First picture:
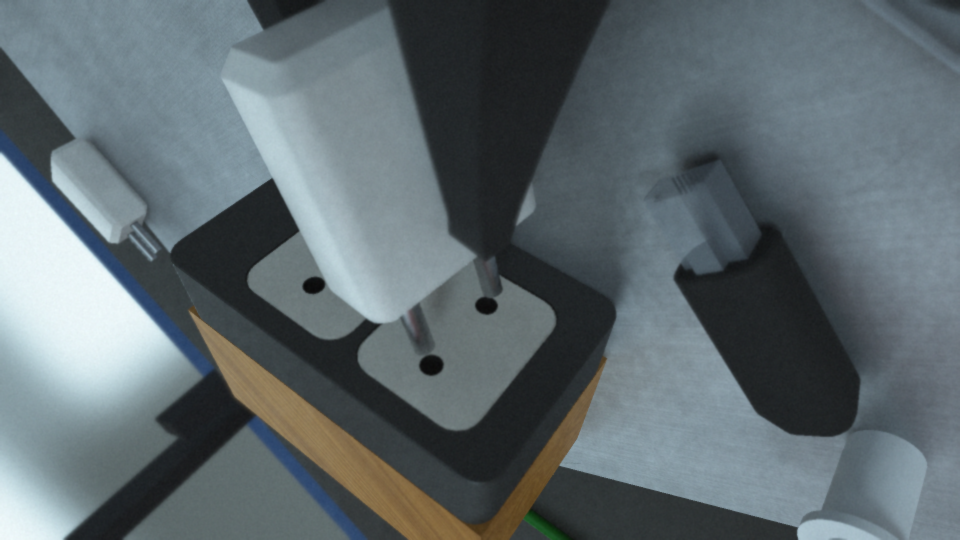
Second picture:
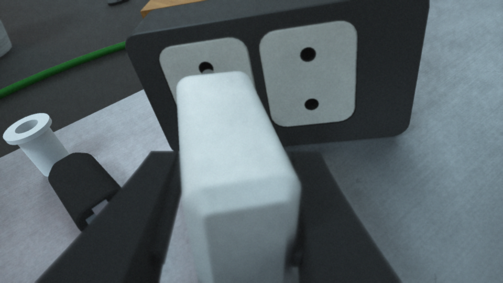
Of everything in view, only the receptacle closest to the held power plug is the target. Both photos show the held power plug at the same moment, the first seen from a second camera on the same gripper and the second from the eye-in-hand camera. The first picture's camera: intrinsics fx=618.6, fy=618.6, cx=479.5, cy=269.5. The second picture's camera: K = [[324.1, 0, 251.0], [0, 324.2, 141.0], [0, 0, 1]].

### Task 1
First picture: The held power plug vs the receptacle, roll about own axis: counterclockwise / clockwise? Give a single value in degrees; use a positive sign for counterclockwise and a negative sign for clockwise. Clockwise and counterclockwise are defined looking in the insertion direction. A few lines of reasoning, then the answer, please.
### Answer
Across its tip, its midline runs from (417, 355) to (499, 286)
Matched to the receptacle, that would run from (424, 359) to (492, 283)
So it's rolled about 10° clockwise
So: -10
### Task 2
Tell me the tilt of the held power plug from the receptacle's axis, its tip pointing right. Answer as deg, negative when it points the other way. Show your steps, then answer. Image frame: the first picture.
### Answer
Tip at (460, 319)
50 mm back along its center line: (384, 94)
If it were straight, that would be at (466, 113)
The difference has a component of 85.1 px left
At about 6.87 px/mm, that's 85.1 / 6.87 = 12.4 mm
Its rear end leans asin(12.4 / 50) = 14° that way, so its tip points right
So: 14
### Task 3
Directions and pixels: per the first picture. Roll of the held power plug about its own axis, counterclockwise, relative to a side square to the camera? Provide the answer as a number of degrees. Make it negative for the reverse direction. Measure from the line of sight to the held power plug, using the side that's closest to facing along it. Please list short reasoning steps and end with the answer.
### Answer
Across its tip, its midline runs from (417, 355) to (499, 286)
Square to the camera, that would run from (405, 337) to (513, 301)
So it's rolled about 29° counterclockwise
So: 29
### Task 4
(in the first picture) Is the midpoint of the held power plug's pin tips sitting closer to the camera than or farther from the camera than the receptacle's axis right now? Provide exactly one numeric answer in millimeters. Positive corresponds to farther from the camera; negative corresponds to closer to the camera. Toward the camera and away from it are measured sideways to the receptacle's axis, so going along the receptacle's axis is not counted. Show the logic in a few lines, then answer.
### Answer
The first picture: tip at (460, 319), receptacle at (460, 334)
The second picture: tip at (210, 101), receptacle at (213, 92)
Let g be the gap along the axis, d the offset away from the first picture's camera, and s the offset to the right in the first picture
s ≈ -0.1 mm
In the first picture it looks 3.0 mm out along the axis: 0.56 g + 0.83 d = 3.0
In the second picture it looks -0.1 mm across the axis (right is positive): 0.9 d - 0.45 s = -0.1
Solving: g = 5.6 mm, d = -0.2 mm
So: -0.2
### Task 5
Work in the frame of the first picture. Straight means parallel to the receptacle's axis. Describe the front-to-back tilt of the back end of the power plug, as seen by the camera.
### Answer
Leaning away from the camera
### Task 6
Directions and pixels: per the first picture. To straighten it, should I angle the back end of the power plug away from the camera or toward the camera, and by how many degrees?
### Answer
Toward the camera, 8 degrees
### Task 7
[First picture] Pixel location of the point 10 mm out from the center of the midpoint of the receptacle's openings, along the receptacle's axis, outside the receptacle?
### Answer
(460, 305)
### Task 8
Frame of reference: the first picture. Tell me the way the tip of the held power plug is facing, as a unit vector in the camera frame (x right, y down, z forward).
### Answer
[0.21, 0.73, 0.65]
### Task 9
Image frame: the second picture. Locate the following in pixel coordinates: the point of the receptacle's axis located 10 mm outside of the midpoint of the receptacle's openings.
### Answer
(208, 109)
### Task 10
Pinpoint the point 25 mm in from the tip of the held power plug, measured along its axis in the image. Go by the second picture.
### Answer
(220, 144)
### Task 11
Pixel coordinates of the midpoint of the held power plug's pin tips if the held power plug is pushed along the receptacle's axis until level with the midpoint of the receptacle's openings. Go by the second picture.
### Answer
(213, 92)
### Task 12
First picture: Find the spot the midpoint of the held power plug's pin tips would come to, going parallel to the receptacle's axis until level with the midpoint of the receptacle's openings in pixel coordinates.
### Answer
(459, 334)
